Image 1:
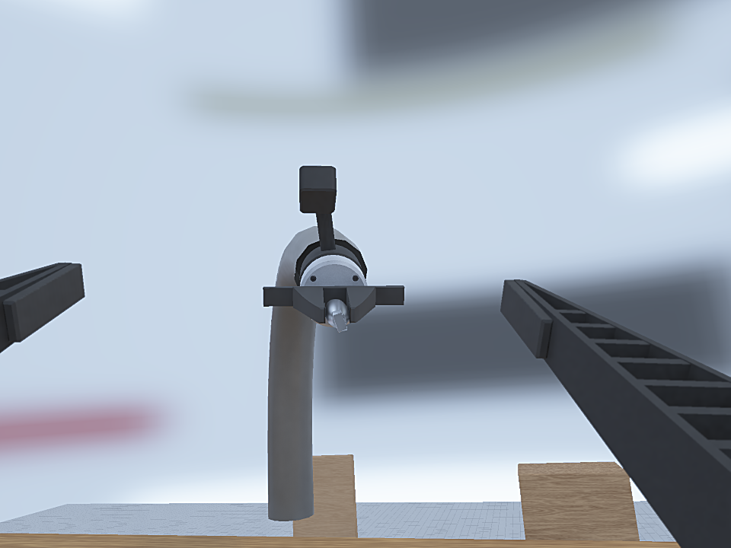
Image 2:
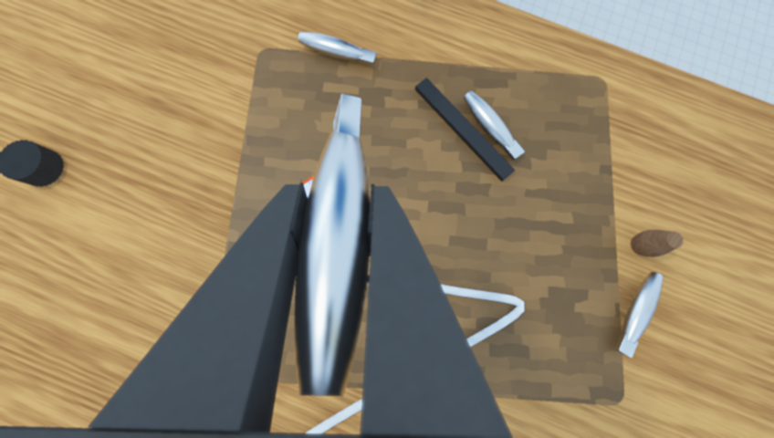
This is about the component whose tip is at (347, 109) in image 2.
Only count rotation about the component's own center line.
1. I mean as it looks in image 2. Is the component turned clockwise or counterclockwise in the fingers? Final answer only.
clockwise
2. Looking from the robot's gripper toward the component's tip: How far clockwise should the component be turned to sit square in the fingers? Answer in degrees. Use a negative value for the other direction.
-18
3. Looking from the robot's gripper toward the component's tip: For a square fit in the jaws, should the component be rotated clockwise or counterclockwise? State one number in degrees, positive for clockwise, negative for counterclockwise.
-18
